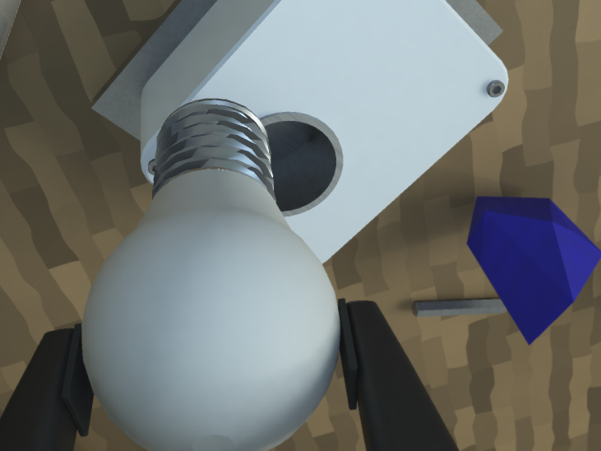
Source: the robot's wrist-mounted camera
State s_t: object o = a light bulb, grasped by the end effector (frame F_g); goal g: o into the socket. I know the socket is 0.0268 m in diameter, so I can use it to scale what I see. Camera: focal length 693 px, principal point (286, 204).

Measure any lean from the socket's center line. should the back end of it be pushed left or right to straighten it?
right
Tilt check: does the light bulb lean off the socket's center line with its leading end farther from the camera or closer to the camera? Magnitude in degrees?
6° closer
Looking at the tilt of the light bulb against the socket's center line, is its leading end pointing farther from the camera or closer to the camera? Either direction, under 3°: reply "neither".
closer
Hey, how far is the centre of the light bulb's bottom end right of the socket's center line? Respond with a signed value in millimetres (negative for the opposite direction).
-15
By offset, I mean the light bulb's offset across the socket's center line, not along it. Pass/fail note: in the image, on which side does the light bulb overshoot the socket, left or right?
Left
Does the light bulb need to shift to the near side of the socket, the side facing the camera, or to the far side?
far
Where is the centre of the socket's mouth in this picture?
(284, 168)
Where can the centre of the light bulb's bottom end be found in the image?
(213, 142)
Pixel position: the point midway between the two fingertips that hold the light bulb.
(214, 331)
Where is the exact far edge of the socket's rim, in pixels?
(293, 209)
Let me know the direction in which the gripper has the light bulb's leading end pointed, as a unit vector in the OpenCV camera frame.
[-0.08, -0.66, 0.75]
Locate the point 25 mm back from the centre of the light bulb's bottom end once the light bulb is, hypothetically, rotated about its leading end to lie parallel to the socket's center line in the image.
(224, 204)
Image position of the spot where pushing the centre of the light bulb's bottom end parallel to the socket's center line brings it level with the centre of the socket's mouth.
(211, 127)
